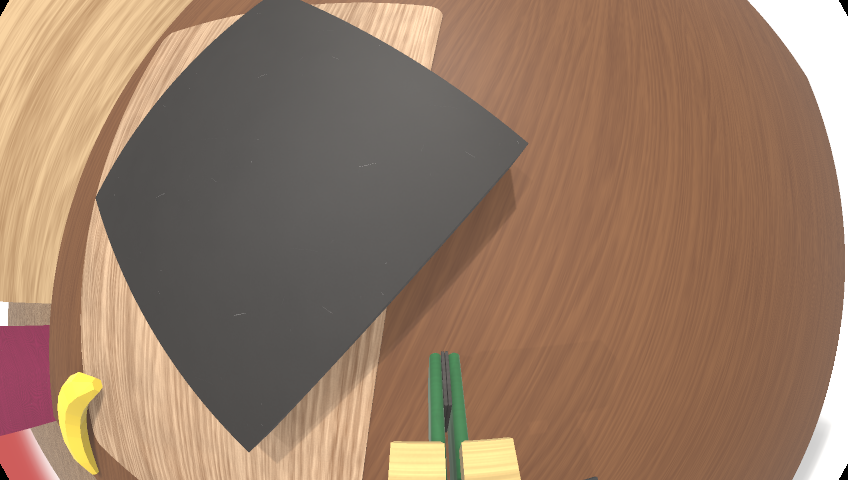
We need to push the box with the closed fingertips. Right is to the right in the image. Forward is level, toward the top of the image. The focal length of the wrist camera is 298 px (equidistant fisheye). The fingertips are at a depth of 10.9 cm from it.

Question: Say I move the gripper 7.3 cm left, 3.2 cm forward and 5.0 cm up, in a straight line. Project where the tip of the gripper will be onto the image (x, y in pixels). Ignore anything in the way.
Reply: (185, 280)

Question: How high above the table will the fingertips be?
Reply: 6.7 cm

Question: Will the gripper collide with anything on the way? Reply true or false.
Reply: false
